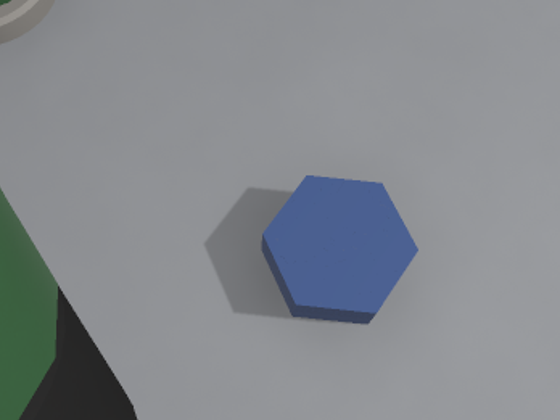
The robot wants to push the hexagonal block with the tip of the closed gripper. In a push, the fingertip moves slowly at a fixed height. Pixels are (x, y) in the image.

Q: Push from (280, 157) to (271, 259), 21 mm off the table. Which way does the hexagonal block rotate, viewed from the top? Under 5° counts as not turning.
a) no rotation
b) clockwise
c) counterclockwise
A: c

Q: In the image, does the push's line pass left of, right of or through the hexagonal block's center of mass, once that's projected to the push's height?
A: Left of it

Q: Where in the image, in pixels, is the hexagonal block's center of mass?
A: (337, 249)
